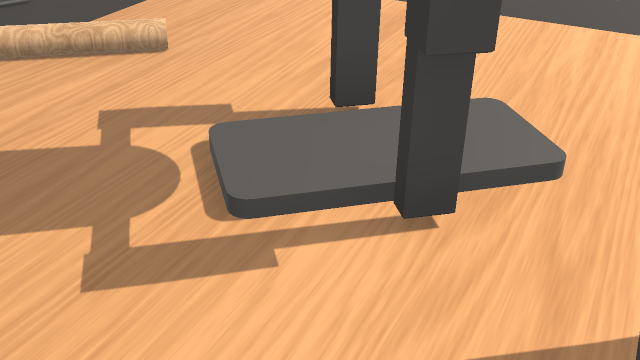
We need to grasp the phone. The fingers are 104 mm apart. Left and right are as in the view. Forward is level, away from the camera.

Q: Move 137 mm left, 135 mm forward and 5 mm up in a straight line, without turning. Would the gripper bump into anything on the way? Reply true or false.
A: true
